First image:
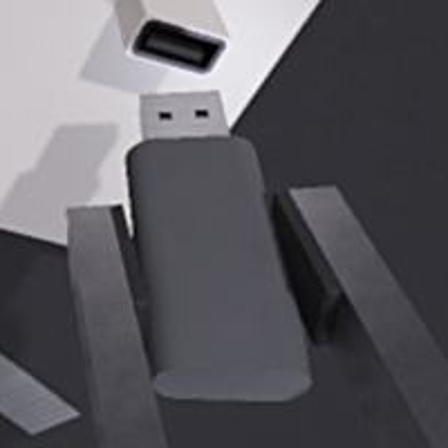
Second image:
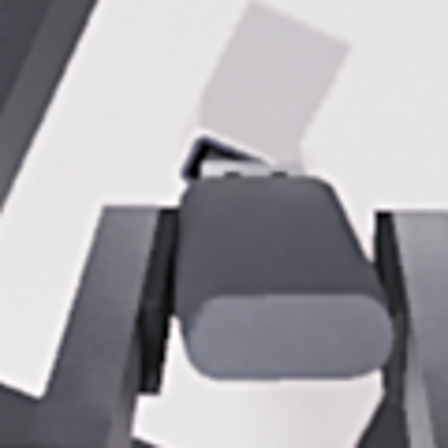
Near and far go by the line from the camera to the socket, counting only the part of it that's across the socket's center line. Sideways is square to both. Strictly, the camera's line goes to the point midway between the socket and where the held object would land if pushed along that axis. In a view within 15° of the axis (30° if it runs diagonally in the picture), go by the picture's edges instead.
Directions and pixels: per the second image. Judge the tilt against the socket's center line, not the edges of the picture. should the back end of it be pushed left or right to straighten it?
left
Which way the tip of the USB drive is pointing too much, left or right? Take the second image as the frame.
It points too much to the left.
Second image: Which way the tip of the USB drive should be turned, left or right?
It should be turned to the right.
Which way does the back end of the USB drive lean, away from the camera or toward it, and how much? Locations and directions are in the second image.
Toward the camera, 6.1 degrees.
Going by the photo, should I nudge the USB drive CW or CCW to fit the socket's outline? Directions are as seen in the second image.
Nudge it 24.5° CW.
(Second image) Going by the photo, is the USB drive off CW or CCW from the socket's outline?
It's off 24.5° CCW.
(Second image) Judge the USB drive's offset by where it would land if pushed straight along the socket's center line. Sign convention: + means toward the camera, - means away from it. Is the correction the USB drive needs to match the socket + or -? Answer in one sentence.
The correction is -.
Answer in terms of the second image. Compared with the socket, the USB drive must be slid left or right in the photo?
Left
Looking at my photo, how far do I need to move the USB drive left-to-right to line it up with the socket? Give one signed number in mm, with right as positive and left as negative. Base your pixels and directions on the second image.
-1.7 mm
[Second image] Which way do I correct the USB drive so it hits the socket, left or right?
left
